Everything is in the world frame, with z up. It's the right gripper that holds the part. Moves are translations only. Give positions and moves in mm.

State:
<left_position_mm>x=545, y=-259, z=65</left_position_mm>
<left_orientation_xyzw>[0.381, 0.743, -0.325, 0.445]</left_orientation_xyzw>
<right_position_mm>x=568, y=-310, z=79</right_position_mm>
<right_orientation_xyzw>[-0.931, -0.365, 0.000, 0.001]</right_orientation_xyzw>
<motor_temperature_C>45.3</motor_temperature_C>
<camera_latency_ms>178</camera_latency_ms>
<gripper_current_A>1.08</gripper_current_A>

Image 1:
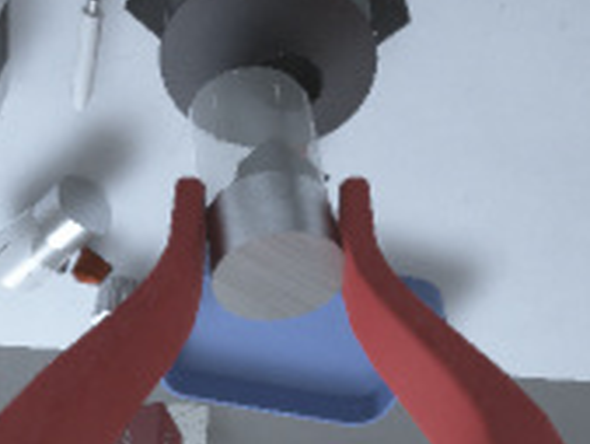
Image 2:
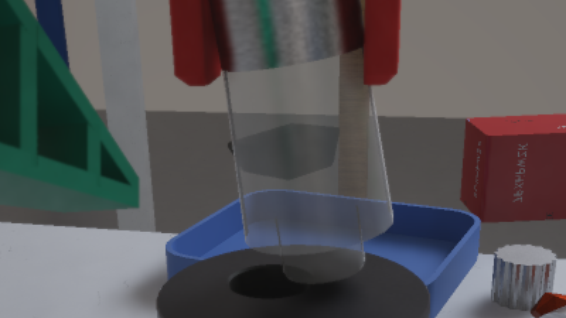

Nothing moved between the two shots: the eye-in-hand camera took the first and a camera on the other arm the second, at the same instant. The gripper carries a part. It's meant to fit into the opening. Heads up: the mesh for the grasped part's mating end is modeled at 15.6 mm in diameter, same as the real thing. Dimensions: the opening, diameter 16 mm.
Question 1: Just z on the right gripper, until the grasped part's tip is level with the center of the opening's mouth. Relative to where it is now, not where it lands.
x=0, y=0, z=-2

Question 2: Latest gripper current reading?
1.08 A

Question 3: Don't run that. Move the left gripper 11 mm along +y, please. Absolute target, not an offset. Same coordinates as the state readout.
x=545, y=-248, z=65
